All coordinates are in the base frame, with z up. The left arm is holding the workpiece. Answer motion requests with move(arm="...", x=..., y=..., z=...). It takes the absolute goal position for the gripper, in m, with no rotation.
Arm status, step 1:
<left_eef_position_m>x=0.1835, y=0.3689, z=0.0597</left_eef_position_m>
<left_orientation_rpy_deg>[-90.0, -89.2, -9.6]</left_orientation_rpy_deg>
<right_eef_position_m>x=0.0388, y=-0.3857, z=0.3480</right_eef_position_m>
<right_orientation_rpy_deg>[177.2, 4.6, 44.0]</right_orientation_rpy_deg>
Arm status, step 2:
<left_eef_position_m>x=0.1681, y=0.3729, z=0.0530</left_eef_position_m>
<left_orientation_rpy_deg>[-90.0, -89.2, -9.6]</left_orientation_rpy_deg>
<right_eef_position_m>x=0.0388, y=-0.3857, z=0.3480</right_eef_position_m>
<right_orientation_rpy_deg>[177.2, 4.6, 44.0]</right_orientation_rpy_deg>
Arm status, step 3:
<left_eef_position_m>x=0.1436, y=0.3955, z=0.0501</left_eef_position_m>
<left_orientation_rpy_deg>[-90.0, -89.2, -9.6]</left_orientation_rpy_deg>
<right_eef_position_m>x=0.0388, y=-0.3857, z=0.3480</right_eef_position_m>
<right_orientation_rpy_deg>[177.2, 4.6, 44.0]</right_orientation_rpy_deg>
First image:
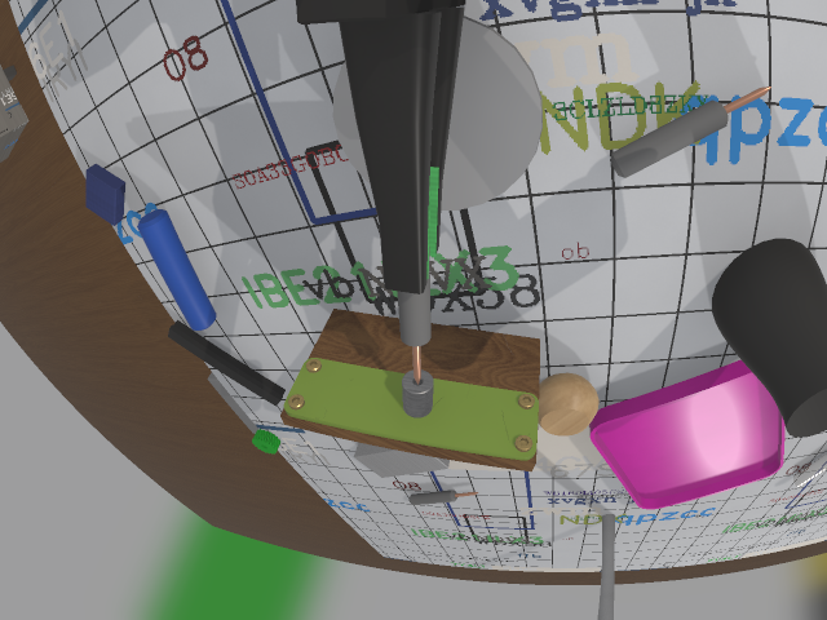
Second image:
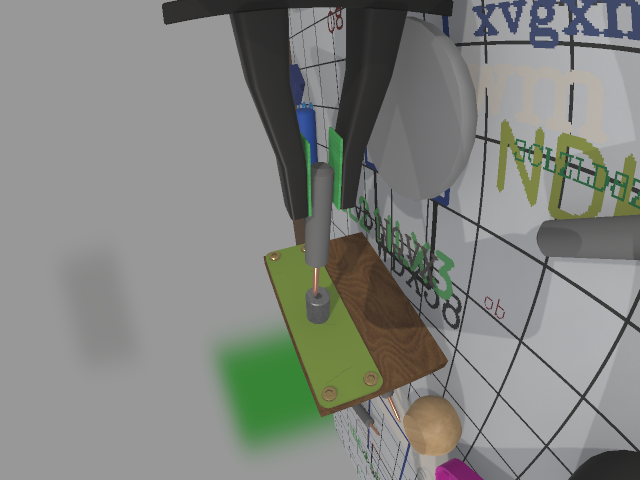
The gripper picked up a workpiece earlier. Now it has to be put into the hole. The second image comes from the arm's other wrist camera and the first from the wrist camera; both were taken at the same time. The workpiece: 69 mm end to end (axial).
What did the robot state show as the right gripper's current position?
x=0.0388, y=-0.3857, z=0.3480
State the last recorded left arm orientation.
[-90.0, -89.2, -9.6]
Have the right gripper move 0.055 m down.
move(arm="right", x=0.0388, y=-0.3857, z=0.2930)
